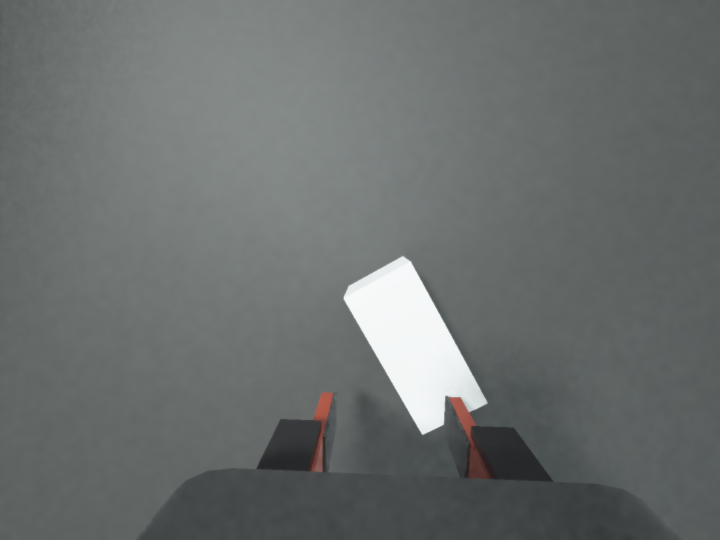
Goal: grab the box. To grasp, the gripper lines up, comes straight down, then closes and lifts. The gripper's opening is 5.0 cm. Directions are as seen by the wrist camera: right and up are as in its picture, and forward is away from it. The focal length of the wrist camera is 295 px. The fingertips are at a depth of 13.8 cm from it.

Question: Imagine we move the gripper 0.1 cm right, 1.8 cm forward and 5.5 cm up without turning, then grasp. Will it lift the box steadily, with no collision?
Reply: Yes.

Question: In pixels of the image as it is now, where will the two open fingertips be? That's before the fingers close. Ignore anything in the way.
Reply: (340, 290) and (435, 292)

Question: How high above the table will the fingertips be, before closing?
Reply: 0.7 cm

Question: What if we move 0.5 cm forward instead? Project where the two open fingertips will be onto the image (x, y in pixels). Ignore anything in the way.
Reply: (337, 404) and (440, 408)

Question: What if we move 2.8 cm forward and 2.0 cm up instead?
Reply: (340, 350) and (429, 352)
